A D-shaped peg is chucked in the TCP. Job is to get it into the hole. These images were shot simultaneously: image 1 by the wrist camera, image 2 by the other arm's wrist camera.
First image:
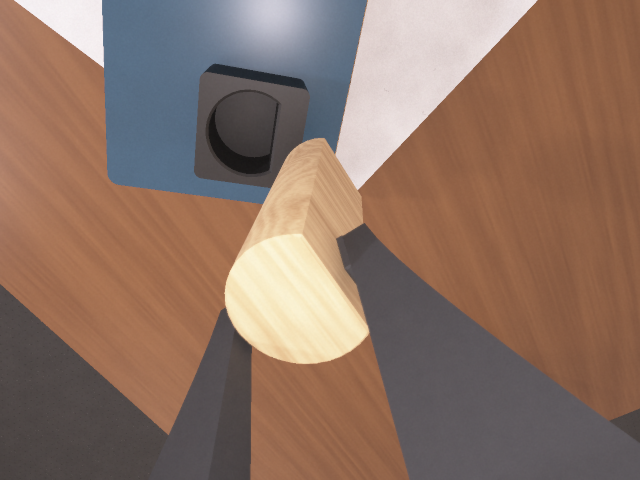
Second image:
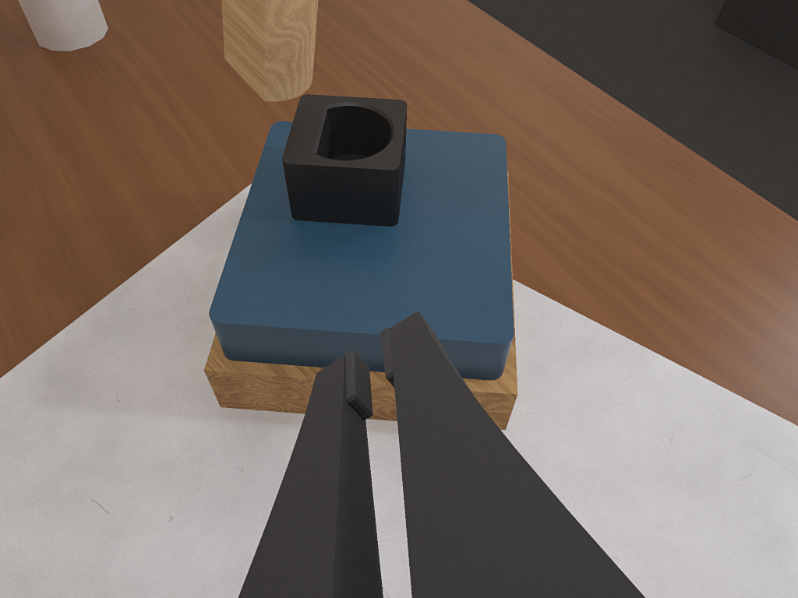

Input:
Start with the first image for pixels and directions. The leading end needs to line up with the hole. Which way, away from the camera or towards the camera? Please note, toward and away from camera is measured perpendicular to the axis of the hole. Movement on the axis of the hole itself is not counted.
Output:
towards

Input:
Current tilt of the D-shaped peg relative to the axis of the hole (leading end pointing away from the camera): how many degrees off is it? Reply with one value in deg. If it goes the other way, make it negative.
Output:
3

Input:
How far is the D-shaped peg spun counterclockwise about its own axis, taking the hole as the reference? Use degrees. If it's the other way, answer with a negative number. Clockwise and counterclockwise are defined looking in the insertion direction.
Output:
43

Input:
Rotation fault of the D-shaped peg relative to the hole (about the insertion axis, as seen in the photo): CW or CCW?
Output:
CCW
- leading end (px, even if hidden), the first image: (322, 179)
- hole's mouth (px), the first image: (250, 135)
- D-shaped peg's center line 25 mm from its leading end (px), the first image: (318, 202)
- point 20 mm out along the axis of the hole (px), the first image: (248, 149)
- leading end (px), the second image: (266, 74)
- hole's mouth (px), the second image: (347, 130)
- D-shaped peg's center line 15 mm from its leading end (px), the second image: (267, 36)
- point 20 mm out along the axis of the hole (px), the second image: (344, 82)
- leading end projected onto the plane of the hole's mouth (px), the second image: (273, 111)
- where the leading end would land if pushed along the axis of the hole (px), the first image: (319, 167)
